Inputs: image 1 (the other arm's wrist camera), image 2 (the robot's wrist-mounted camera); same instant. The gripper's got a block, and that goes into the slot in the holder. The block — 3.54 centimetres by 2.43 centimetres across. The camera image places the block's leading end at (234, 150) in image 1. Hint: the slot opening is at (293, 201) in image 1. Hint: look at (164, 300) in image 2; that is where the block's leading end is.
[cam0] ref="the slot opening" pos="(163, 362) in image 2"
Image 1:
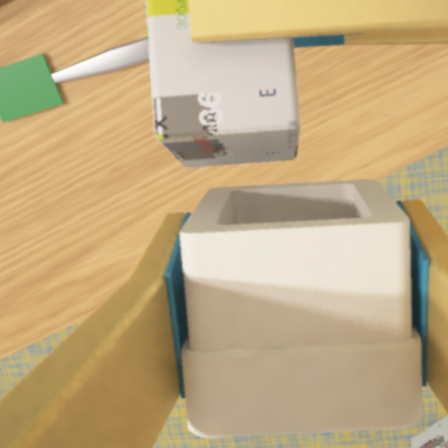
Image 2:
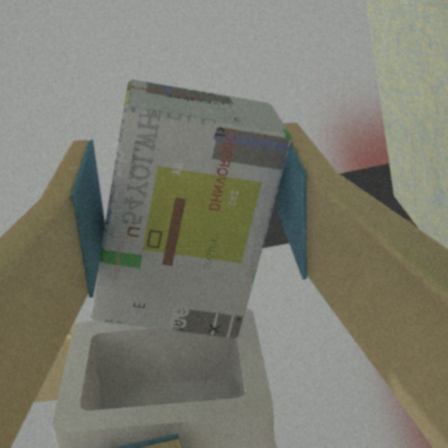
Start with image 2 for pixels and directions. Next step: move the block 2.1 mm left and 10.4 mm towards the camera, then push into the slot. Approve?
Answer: Not yet. Tilt the block's back end 15° left, pivoting on its leading end. Then make that move, and guide it straight in.
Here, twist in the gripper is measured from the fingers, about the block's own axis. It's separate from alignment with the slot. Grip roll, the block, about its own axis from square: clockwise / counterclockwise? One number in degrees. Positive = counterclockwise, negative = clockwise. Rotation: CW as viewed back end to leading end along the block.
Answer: +1
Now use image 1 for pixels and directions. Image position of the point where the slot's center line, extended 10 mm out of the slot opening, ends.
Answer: (290, 149)
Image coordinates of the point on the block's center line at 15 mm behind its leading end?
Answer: (229, 72)
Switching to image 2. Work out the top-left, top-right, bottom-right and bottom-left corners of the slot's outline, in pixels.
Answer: (92, 333), (234, 321), (247, 397), (78, 411)
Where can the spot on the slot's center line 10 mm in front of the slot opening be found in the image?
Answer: (159, 328)
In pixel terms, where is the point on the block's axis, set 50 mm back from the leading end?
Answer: (203, 112)
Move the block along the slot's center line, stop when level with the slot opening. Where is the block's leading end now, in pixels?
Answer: (168, 333)
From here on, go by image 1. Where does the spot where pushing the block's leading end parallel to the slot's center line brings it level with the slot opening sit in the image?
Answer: (238, 203)
